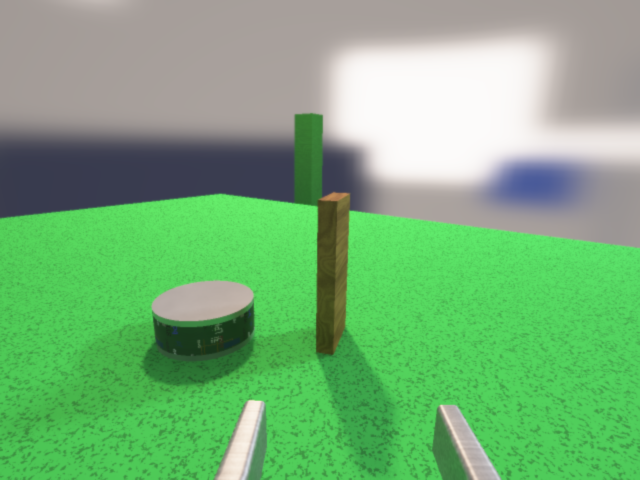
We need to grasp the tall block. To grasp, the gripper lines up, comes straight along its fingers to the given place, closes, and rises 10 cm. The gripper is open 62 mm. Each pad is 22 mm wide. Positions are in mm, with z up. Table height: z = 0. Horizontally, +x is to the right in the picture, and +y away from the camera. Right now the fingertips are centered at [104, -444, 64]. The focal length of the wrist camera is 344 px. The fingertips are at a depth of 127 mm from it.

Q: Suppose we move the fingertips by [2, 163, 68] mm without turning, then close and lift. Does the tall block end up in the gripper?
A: Yes

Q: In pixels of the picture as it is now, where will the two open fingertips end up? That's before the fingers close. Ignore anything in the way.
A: [297, 191] and [377, 192]

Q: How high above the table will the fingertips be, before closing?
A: 132 mm
